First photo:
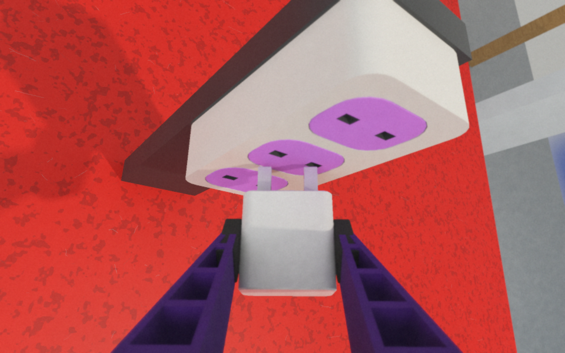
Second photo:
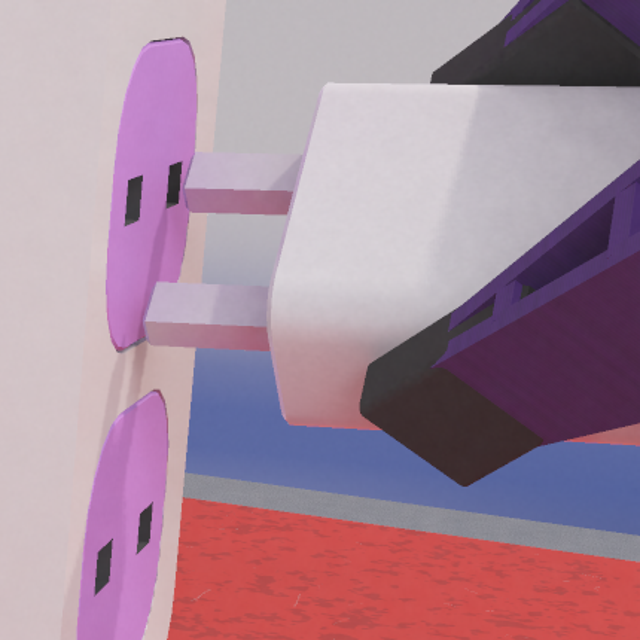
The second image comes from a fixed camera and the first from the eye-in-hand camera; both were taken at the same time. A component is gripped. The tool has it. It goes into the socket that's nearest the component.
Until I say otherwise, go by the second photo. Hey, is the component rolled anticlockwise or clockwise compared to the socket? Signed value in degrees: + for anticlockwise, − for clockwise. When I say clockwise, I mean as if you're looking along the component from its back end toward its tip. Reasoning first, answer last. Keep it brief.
Across its tip, its midline runs from (143,333) to (193,164)
Matched to the socket, that would run from (137,258) to (198,234)
So it's rolled about 39° anticlockwise
Answer: 39
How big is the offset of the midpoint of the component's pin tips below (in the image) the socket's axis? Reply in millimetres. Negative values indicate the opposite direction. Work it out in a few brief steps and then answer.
Tip at (169,246), socket at (154,192)
Gap along the axis ≈ 2.4 mm
Pushed straight in, it lands at (149,244)
Its miss has a component of 52.1 px toward the bottom of the picture
Scale that way ≈ 8.52 px/mm
Offset = 52.1 / 8.52 = 6.1 mm
Answer: 6.1
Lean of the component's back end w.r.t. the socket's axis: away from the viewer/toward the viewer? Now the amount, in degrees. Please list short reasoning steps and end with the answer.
If it were straight, the component would be seen about 79° from end-on
It's seen about 75° from end-on
Its back end leans 79 - 75 = 4° toward the viewer, so its tip points away from the viewer
Answer: Toward, 4°
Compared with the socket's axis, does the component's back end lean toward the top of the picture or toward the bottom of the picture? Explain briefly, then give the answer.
Tip at (169,246)
30 mm back along its center line: (425,255)
If it were straight, that would be at (426,273)
The difference has a component of 17.6 px toward the top of the picture
At about 8.8 px/mm, that's 17.6 / 8.8 = 2.0 mm
Its back end leans asin(2.0 / 30) = 4° that way, so its tip points toward the bottom of the picture
Answer: Up
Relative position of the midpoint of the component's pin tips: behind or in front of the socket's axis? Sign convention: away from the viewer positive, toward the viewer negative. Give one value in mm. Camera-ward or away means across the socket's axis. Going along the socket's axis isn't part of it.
0.3
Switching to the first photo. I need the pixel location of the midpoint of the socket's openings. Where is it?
(296,159)
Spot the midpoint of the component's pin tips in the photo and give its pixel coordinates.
(287,167)
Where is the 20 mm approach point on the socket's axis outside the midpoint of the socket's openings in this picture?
(296,200)
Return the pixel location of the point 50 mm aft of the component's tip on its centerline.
(287,272)
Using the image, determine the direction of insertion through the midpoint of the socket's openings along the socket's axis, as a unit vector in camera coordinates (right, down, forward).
[0.02, -0.94, 0.35]
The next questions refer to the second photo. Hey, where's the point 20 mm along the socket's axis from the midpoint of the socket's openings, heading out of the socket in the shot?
(324,209)
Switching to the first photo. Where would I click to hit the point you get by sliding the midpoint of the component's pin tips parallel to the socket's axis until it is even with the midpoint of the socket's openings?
(287,163)
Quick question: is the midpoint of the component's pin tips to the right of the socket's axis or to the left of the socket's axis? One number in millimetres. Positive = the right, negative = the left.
-4.2
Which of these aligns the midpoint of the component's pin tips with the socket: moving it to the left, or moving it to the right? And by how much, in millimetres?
Right, 4.2 mm
